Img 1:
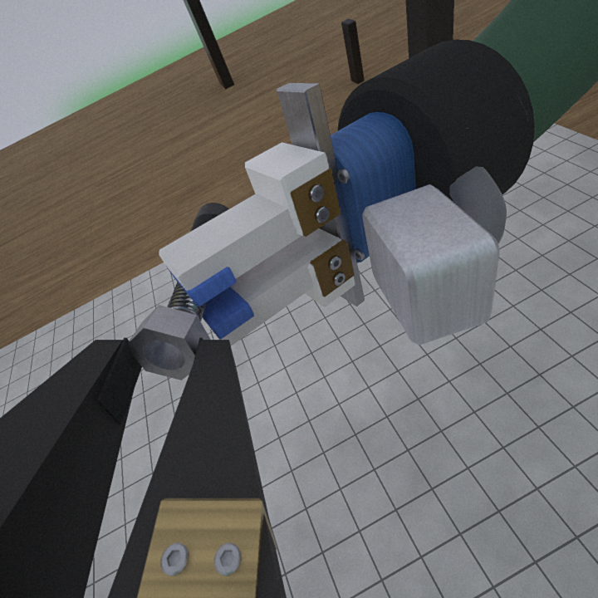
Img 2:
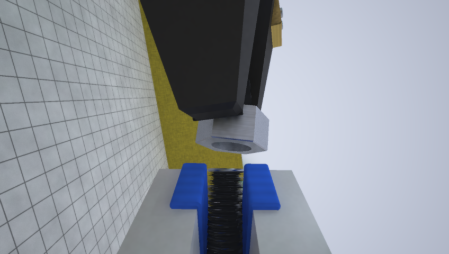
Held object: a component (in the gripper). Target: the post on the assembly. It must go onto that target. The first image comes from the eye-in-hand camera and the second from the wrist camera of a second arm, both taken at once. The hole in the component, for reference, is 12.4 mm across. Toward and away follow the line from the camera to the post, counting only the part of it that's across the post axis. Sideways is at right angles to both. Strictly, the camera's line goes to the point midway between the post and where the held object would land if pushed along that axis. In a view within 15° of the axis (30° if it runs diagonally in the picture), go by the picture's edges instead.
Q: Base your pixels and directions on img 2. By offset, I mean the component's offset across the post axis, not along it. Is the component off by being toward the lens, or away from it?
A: Toward the lens, 1.0 mm.
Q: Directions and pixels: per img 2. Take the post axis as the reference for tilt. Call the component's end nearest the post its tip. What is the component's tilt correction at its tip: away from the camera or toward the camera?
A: The tip needs 5° away from the camera.
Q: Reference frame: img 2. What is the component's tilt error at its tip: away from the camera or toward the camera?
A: The tip is off by 5° toward the camera.
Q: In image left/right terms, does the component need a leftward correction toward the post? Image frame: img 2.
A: Yes
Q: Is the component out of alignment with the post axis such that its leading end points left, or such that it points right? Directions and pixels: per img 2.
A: Left
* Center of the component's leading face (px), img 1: x=177, y=331
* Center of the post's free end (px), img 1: x=182, y=320
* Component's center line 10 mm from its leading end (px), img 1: x=164, y=355
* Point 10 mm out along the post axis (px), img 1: x=173, y=343
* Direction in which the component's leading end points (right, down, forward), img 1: [0.11, -0.62, 0.77]
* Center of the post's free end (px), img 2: x=226, y=168
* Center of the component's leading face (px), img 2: x=231, y=147
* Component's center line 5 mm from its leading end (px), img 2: x=232, y=131
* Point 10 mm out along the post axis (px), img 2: x=226, y=136
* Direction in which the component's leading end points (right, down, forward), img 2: [-0.11, 0.95, -0.28]
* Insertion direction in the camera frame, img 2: [-0.01, 0.98, -0.20]
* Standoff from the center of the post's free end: 6.5 mm
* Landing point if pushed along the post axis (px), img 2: x=231, y=168
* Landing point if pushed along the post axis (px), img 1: x=182, y=316
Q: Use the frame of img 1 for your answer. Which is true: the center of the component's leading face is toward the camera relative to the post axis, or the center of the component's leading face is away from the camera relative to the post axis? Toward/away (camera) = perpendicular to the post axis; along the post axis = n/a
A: Toward
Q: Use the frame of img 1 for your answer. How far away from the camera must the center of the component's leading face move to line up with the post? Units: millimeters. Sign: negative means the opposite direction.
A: 1.8
